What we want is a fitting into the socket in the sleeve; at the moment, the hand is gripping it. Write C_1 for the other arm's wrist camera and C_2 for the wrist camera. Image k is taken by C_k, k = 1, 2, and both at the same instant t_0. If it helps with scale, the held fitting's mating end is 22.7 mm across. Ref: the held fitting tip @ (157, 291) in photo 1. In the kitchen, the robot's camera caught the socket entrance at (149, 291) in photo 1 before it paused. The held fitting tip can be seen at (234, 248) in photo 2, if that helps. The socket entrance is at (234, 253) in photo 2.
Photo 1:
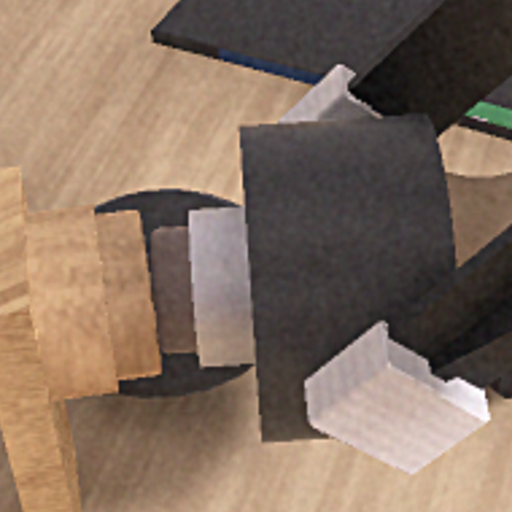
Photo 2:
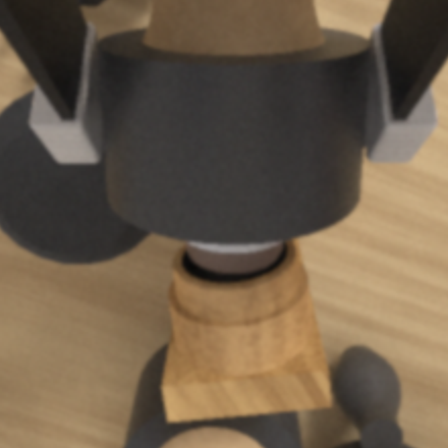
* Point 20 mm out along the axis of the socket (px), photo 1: (259, 276)
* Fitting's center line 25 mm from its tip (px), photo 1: (295, 281)
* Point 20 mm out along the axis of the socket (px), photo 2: (224, 175)
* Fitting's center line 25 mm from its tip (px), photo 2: (234, 149)
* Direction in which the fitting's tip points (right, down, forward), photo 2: [0.00, 0.96, 0.28]
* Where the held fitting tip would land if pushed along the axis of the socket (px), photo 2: (234, 253)
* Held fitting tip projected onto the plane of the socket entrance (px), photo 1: (149, 292)

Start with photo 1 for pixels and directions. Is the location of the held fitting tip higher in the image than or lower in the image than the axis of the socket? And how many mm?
0.2 mm lower

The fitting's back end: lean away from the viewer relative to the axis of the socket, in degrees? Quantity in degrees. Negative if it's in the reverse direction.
-5.3

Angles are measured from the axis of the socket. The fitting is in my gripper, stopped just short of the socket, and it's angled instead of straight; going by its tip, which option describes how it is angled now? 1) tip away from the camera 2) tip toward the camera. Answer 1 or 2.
1

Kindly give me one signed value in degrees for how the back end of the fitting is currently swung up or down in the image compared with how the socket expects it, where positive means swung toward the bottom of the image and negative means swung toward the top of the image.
+3.7°

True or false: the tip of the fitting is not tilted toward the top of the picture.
False

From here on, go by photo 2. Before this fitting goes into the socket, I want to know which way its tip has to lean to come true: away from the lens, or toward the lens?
Toward the lens

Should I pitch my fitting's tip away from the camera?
No.
